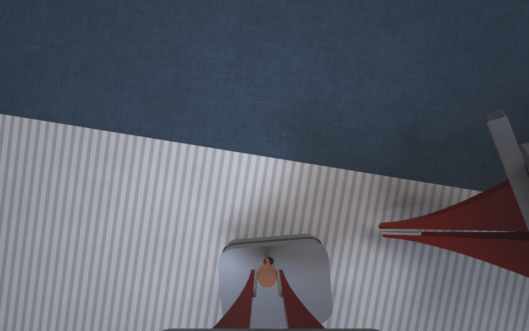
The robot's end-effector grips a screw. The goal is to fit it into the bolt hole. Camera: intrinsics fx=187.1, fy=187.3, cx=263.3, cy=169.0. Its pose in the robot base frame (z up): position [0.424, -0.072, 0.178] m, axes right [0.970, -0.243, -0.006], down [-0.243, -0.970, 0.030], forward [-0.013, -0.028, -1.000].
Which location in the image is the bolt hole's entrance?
[269, 262]
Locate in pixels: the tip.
[266, 261]
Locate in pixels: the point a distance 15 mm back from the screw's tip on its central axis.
[266, 271]
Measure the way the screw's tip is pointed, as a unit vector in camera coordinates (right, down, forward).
[0.00, 0.00, 1.00]
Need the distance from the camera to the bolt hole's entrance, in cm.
17.8 cm
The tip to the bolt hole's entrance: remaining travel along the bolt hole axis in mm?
6 mm
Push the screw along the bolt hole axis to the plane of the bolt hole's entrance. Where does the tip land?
[266, 258]
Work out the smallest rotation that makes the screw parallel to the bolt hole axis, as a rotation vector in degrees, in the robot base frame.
[2, -1, 0]
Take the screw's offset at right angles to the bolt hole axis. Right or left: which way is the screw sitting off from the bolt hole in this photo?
left
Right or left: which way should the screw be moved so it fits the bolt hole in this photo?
right
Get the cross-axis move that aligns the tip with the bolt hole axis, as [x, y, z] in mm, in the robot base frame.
[1.5, -3.9, 0.0]
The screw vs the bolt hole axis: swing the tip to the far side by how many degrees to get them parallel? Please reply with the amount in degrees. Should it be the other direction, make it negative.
-2
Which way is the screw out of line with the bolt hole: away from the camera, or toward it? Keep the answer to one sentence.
It is out of line toward the camera.
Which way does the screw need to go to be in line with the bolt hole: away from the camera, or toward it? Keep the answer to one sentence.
It needs to go away from the camera.
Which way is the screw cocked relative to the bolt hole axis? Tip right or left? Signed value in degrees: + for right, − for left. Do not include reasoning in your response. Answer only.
0
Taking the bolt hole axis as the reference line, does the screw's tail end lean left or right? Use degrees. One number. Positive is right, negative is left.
0
